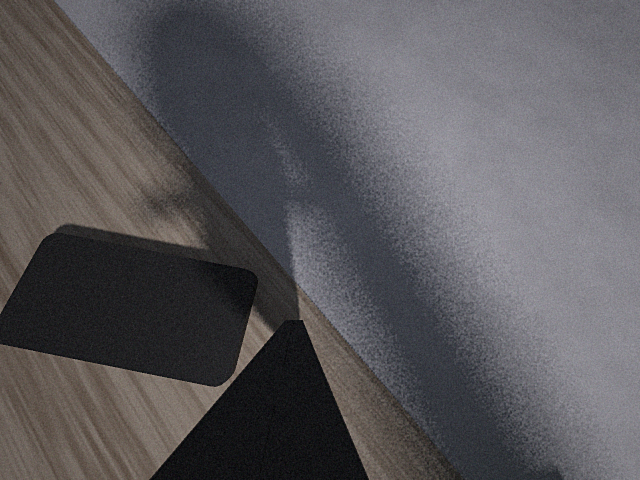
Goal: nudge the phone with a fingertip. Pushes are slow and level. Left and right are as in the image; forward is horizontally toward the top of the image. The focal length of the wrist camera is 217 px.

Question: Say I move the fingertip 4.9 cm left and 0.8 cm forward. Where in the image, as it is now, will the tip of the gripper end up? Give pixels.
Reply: (214, 319)

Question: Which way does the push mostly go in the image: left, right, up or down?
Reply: left

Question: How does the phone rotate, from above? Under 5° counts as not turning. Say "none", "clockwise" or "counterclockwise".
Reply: none

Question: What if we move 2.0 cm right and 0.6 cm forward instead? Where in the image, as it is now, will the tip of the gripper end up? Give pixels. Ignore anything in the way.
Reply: (326, 322)

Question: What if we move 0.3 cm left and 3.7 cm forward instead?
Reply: (291, 272)
